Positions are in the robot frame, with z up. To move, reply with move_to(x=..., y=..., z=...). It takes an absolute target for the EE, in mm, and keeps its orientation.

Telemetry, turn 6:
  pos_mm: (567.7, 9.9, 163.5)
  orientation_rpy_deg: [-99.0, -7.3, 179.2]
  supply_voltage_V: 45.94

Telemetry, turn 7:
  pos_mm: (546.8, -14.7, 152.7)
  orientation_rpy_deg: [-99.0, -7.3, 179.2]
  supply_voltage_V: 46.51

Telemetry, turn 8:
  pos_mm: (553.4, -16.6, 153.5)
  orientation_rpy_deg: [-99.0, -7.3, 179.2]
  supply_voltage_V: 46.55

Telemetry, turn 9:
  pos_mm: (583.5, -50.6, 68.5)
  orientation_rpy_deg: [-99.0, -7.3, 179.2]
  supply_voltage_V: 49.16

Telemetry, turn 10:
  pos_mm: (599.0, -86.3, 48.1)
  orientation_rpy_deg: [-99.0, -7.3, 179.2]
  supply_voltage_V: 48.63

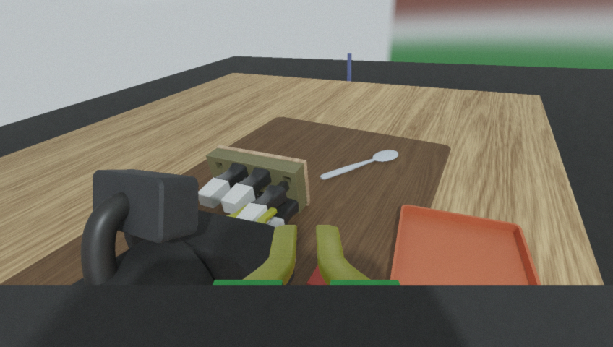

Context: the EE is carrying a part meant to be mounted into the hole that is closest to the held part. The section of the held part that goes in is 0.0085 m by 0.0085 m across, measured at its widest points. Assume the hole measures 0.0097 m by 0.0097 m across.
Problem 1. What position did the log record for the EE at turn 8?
(553.4, -16.6, 153.5)
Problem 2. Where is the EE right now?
(599.0, -86.3, 48.1)
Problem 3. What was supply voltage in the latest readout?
48.63 V
